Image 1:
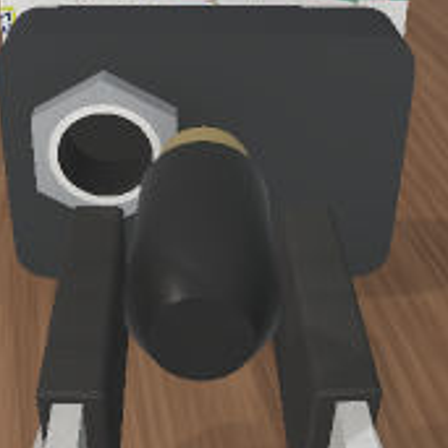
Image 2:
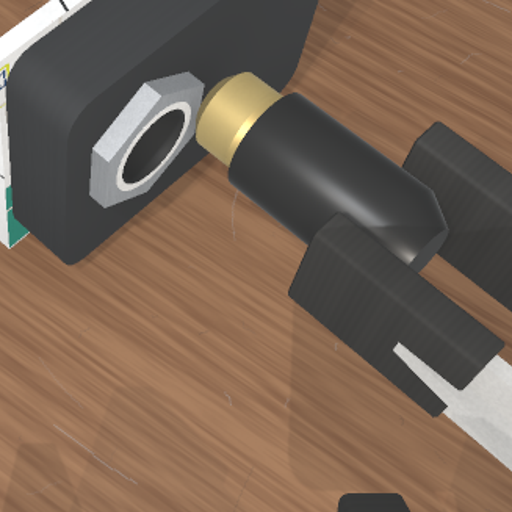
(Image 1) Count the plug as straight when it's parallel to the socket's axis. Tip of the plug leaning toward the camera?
No
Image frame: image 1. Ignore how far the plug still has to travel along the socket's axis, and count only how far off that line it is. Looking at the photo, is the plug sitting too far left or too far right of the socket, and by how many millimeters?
Too far right, 18.7 mm
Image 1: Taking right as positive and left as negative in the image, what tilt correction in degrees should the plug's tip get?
-2°
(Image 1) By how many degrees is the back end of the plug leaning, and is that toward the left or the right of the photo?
2°, toward the left.
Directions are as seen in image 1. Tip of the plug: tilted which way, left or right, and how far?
2° to the right
